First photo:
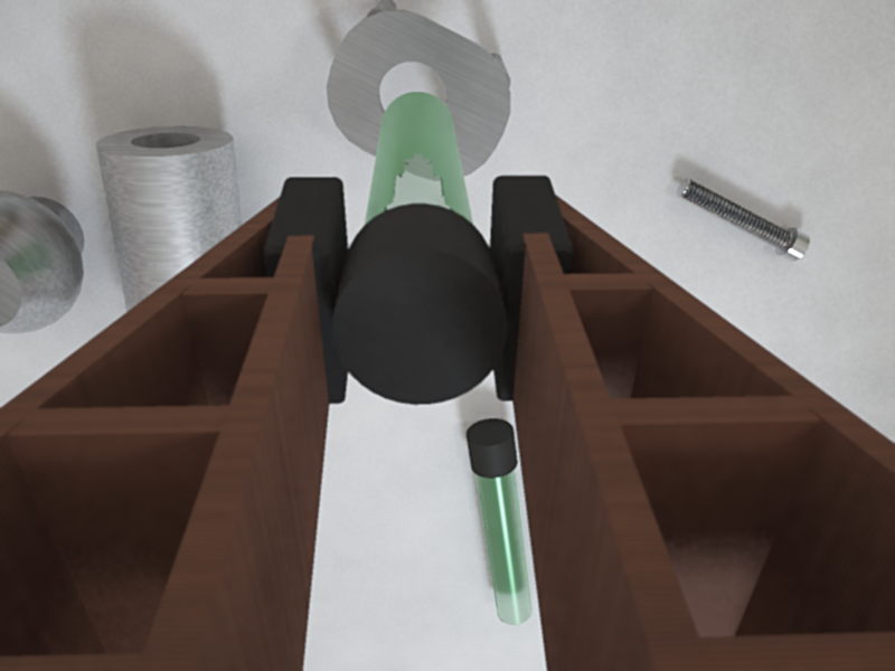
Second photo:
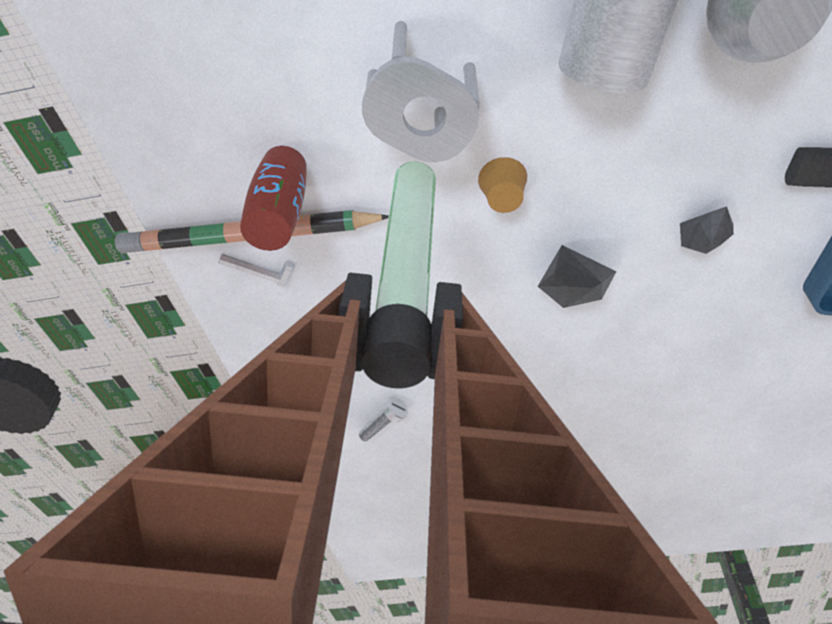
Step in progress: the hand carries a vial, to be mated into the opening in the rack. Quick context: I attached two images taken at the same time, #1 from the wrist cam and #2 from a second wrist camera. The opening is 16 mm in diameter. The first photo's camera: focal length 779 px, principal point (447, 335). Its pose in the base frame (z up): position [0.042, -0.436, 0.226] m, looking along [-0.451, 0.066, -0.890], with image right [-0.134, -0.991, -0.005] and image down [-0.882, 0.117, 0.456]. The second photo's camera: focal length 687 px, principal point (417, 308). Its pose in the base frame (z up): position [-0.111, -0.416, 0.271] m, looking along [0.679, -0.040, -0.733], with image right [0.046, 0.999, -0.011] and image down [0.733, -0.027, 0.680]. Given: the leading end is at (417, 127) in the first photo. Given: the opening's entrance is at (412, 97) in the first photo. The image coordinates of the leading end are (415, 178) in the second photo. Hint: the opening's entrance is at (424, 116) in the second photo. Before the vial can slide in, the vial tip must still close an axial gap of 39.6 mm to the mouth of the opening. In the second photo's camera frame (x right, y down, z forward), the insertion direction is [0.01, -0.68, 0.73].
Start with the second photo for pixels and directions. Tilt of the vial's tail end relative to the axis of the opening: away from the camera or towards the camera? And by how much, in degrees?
Towards, 1 degree
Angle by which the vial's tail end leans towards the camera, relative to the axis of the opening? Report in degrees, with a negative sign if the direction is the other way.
1
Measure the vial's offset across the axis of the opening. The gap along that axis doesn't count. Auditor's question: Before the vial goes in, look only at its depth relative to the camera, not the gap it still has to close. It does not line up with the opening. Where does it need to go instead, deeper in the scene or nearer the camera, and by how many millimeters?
Nearer the camera, 1.4 mm
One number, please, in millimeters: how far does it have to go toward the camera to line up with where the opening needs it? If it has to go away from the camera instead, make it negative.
+1.4 mm
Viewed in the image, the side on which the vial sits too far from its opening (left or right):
Left
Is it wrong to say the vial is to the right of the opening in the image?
Yes
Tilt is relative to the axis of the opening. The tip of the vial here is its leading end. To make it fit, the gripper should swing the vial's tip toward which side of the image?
Left
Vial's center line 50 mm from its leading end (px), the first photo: (418, 213)
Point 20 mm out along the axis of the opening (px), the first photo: (408, 114)
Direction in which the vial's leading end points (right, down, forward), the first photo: [-0.04, -0.46, 0.89]
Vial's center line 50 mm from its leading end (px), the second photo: (405, 275)
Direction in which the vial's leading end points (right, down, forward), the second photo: [0.05, -0.67, 0.74]
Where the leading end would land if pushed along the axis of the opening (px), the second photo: (416, 120)
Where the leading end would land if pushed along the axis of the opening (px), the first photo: (424, 90)
